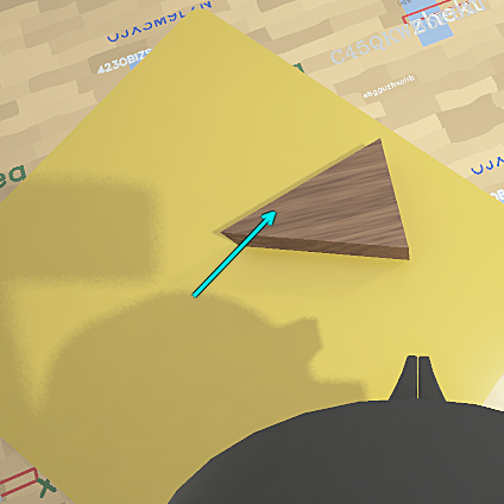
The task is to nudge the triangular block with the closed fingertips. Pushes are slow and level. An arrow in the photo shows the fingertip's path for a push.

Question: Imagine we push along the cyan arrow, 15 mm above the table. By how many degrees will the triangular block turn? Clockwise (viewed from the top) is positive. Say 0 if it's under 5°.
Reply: 22
